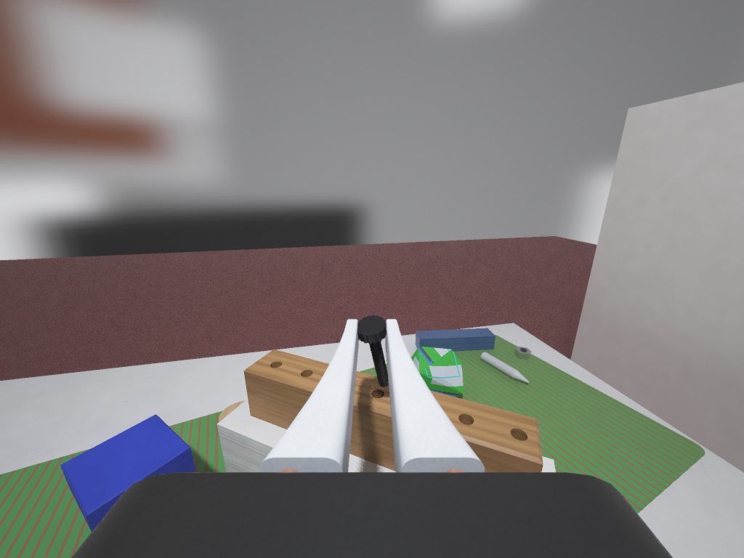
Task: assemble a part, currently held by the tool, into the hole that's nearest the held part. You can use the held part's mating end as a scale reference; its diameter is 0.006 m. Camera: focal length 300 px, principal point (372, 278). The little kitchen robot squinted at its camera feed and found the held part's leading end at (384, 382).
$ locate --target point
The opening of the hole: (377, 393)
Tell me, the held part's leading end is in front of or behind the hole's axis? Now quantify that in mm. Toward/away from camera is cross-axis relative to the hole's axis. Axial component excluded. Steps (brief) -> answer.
Bottom at (384, 382), hole at (377, 393)
Gap along the axis ≈ 11.6 mm
Pushed straight in, it lands at (383, 400)
Its miss has a component of 6.8 px toward the viewer
Scale that way ≈ 1.21 px/mm
Offset = 6.8 / 1.21 = 5.6 mm
Final answer: In front, 5.6 mm
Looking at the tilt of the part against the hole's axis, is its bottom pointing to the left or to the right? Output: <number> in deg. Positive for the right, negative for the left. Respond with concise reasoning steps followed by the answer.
Bottom at (384, 382)
30 mm back along its center line: (374, 342)
If it were straight, that would be at (384, 332)
The difference has a component of 9.9 px to the left
At about 2.01 px/mm, that's 9.9 / 2.01 = 4.9 mm
Its tail end leans asin(4.9 / 30) = 9° that way, so its bottom points to the right
Final answer: 9
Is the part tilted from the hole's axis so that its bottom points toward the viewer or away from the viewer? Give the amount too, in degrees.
Away, 15 deg
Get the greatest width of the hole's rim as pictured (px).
13 px
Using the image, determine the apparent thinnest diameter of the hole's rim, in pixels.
9 px
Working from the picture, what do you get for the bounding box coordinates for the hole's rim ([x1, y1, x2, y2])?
[371, 389, 384, 398]
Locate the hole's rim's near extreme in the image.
(377, 398)
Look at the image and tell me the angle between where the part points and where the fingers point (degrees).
76 deg
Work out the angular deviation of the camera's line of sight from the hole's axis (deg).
51 deg
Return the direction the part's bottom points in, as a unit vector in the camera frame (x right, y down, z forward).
[0.17, 0.84, 0.52]
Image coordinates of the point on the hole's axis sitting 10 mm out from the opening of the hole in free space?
(378, 378)
